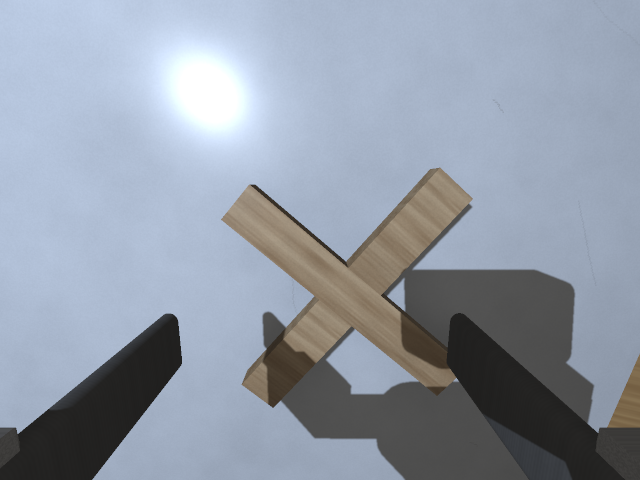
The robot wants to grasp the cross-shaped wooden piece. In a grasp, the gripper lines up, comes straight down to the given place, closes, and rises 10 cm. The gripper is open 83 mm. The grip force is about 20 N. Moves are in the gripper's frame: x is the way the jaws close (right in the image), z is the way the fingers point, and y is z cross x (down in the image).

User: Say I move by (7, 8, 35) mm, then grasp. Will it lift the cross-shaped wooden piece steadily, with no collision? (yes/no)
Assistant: no

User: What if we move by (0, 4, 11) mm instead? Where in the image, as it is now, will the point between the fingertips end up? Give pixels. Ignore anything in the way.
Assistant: (314, 335)

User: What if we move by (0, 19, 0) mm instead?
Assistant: (314, 395)

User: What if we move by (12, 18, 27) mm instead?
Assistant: (344, 346)

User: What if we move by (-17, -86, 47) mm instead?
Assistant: (275, 90)

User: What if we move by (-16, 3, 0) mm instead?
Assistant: (264, 349)

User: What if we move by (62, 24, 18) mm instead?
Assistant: (476, 372)
